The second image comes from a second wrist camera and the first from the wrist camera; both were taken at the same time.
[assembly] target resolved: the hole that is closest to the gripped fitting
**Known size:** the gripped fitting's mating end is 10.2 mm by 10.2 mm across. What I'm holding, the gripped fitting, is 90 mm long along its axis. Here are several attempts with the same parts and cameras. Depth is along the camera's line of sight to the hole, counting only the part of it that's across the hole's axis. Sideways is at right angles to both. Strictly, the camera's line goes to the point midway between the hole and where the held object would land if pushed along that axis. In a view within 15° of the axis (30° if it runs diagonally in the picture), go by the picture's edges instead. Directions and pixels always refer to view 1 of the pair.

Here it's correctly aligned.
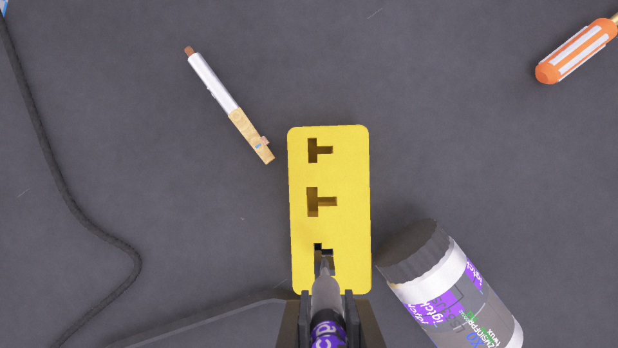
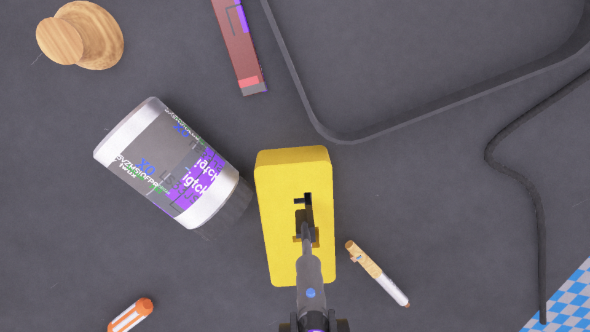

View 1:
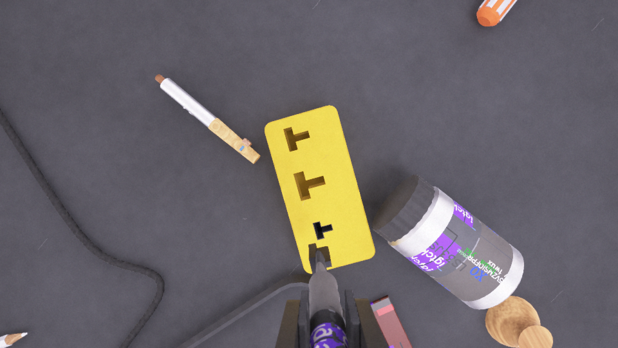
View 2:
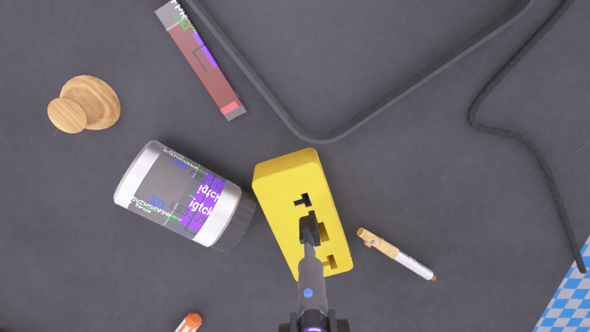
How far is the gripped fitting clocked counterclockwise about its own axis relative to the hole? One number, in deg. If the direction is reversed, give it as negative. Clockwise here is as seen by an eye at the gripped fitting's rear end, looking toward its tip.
-2

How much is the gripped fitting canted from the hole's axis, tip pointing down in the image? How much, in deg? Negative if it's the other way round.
-4

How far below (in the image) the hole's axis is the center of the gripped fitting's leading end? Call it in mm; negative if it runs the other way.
6
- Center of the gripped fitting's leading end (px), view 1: (319, 249)

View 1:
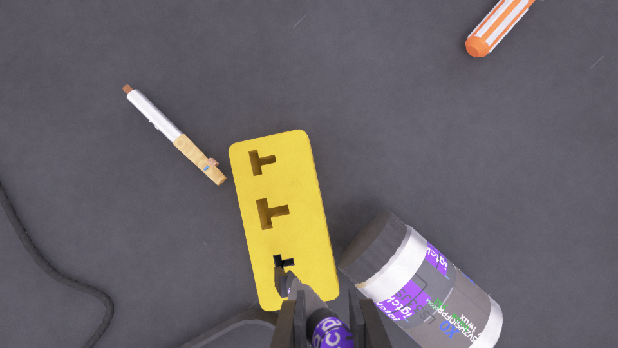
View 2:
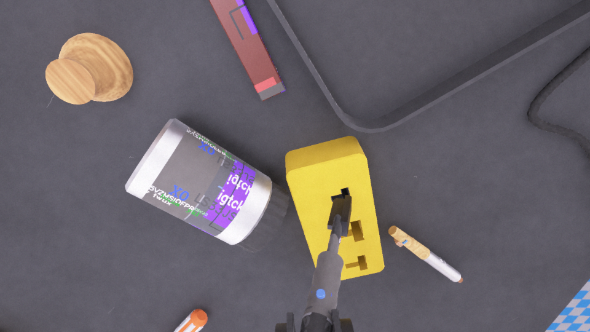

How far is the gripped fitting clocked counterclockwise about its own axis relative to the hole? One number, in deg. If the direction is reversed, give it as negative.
-10

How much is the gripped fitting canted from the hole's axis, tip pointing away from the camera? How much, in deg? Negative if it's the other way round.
10

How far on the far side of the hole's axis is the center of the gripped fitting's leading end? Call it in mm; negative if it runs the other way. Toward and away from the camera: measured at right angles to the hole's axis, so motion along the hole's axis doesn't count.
4
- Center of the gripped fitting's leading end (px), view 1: (282, 274)

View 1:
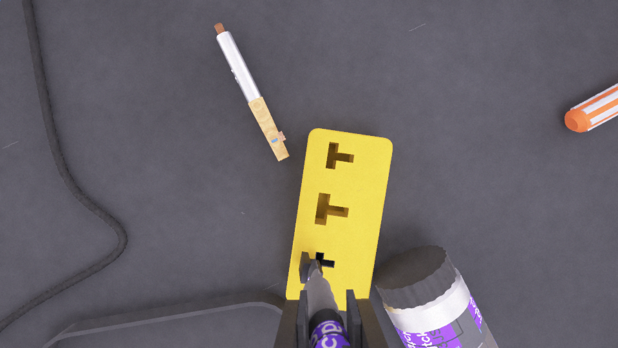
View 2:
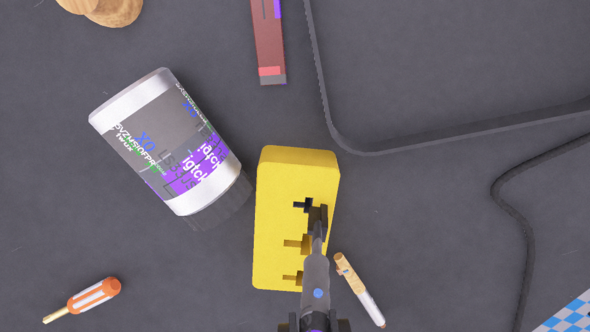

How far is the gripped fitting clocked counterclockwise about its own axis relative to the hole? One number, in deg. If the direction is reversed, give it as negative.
-2

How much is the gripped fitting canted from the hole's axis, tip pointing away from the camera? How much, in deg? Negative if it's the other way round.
0

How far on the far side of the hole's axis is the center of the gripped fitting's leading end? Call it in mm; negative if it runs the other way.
-3
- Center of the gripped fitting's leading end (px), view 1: (309, 260)

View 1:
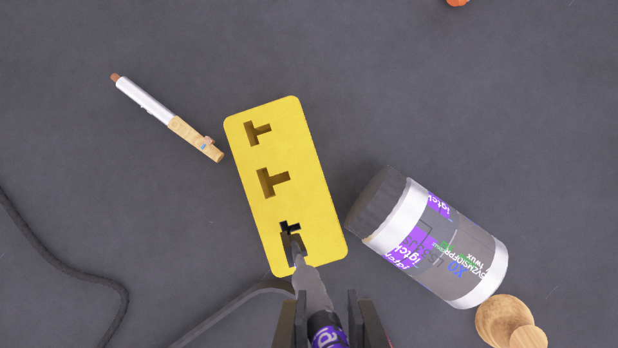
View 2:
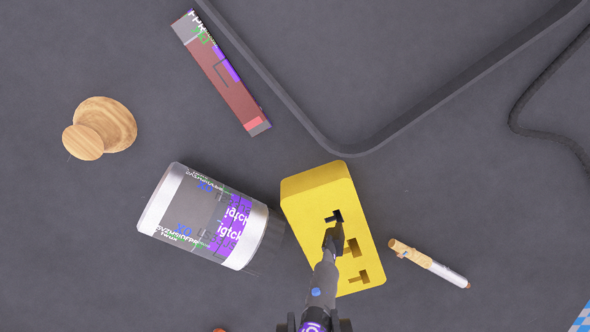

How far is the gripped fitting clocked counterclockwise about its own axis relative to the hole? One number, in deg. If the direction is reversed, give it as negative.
-6

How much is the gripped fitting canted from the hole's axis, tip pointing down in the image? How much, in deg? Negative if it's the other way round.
-12

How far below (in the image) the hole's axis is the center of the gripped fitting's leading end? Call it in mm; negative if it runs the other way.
2
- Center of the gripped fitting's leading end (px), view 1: (290, 236)
